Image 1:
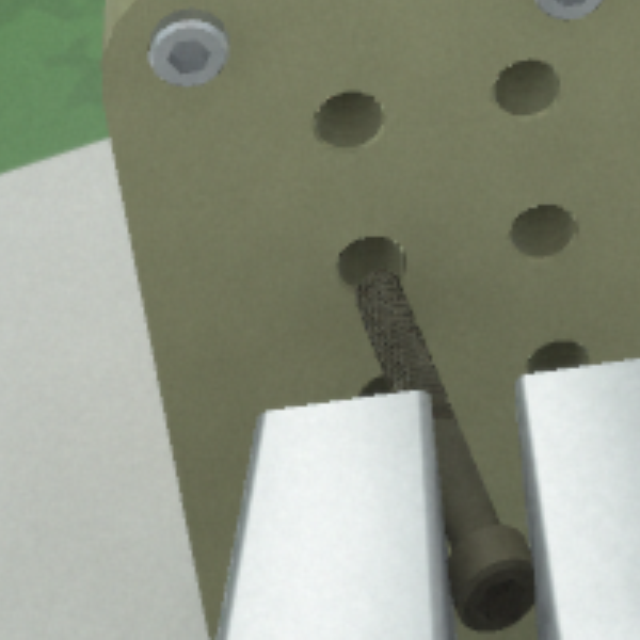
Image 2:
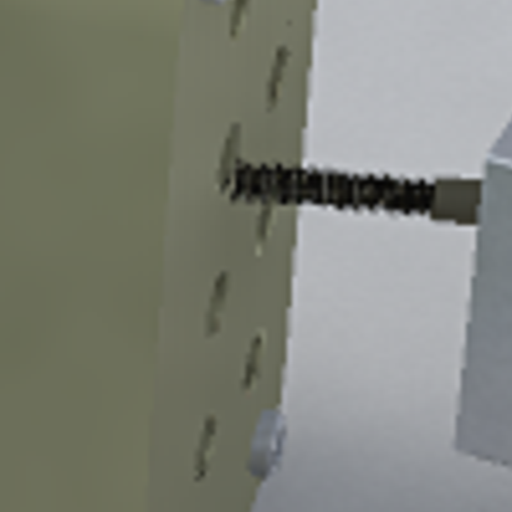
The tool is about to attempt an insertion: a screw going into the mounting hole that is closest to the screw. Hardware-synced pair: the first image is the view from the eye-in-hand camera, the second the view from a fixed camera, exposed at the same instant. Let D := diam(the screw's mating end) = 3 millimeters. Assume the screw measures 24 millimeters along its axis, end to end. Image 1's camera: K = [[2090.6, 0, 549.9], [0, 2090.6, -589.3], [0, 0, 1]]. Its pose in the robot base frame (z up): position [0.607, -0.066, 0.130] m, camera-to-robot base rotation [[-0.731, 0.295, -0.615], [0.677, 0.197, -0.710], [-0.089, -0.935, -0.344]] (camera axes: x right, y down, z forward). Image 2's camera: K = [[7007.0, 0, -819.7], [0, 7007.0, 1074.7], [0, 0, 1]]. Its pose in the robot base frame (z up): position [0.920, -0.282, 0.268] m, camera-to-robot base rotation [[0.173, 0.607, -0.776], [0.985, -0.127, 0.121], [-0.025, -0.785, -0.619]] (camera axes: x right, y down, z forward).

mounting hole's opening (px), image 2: (228, 158)
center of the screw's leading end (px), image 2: (233, 179)
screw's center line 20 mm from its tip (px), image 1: (477, 540)
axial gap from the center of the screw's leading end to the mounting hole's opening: 0.000 m
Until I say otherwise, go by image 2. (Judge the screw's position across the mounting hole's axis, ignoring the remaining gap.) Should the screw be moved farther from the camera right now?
No
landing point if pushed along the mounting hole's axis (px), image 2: (227, 178)
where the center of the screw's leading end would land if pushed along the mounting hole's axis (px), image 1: (376, 284)
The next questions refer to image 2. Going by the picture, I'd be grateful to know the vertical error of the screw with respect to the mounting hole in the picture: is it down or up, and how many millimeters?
Down, 1 mm
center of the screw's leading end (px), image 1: (376, 289)
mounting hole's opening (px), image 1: (370, 265)
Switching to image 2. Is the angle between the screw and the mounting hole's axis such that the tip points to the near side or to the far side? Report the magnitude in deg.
near side, 9 degrees
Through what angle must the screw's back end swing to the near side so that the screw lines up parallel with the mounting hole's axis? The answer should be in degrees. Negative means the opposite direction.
9
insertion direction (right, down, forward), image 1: [-0.16, -0.33, 0.93]
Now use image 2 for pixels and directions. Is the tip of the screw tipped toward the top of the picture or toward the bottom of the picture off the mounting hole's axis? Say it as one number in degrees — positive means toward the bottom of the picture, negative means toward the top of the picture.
5
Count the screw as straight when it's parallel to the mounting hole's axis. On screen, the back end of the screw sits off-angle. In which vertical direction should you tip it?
Down
